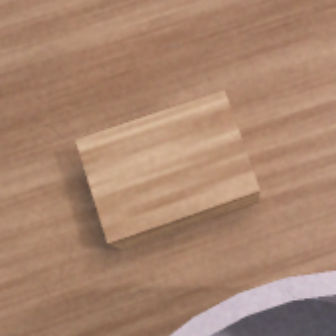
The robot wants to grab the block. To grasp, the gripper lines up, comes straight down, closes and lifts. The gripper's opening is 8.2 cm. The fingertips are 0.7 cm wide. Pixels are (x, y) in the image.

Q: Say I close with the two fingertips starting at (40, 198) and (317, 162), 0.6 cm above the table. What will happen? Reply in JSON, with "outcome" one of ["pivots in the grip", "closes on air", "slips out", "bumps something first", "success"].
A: {"outcome": "success"}
